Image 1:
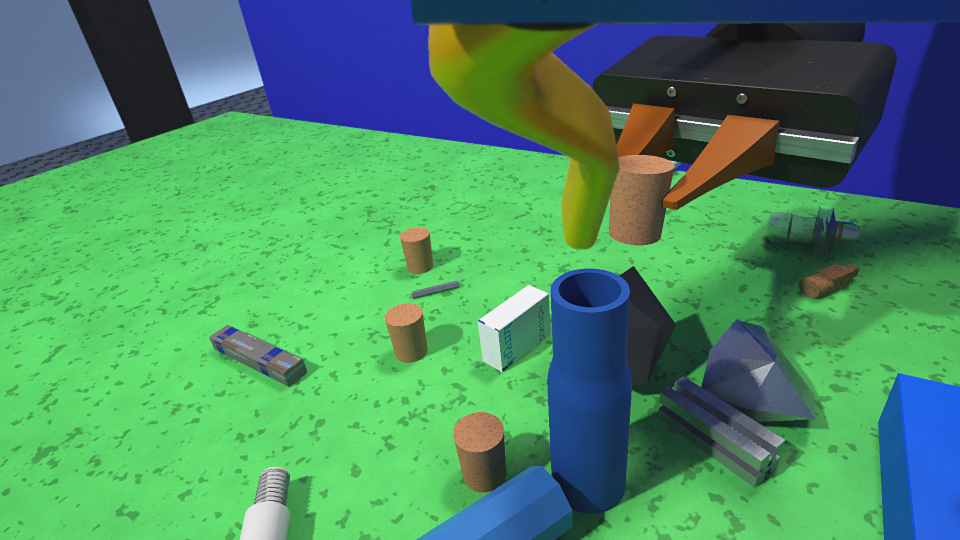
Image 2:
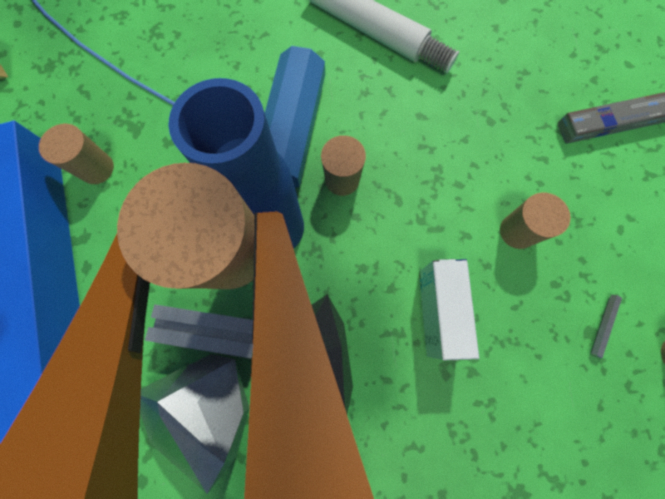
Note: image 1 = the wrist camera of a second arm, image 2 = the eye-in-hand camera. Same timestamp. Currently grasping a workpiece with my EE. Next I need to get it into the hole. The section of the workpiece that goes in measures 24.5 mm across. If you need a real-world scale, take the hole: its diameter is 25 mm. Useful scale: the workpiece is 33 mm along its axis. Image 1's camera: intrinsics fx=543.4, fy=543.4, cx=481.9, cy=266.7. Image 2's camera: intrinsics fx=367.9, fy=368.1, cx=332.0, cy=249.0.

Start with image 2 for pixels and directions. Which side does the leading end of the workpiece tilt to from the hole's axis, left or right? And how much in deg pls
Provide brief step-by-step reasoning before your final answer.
Leading end at (229,249)
30 mm back along its center line: (187,227)
If it were straight, that would be at (189,215)
The difference has a component of 1.3 px left
At about 4.72 px/mm, that's 1.3 / 4.72 = 0.3 mm
Its top leans asin(0.3 / 30) = 1° that way, so its leading end points right
Answer: 1° right
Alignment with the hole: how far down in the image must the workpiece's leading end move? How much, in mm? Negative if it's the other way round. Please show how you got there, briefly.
Leading end at (229,249), hole at (216,119)
Gap along the axis ≈ 3.0 mm
Pushed straight in, it lands at (232,251)
Its miss has a component of 132.5 px down in the image
Scale that way ≈ 2.98 px/mm
Offset = 132.5 / 2.98 = 44.5 mm
Answer: -44.5
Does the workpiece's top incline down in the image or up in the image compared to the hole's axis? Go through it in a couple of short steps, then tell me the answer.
Leading end at (229,249)
30 mm back along its center line: (187,227)
If it were straight, that would be at (189,215)
The difference has a component of 11.2 px down in the image
At about 4.55 px/mm, that's 11.2 / 4.55 = 2.5 mm
Its top leans asin(2.5 / 30) = 5° that way, so its leading end points up in the image
Answer: down
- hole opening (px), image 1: (589,289)
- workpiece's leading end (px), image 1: (634,234)
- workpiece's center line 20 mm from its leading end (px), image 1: (639,192)
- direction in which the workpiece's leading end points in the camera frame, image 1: [0.03, 0.88, 0.48]
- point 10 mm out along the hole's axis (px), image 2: (205,100)
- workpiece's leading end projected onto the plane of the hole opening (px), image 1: (634,239)
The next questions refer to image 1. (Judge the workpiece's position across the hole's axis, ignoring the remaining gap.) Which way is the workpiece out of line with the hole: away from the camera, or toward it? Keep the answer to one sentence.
It is out of line away from the camera.
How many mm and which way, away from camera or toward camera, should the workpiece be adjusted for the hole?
41.5 mm toward the camera.
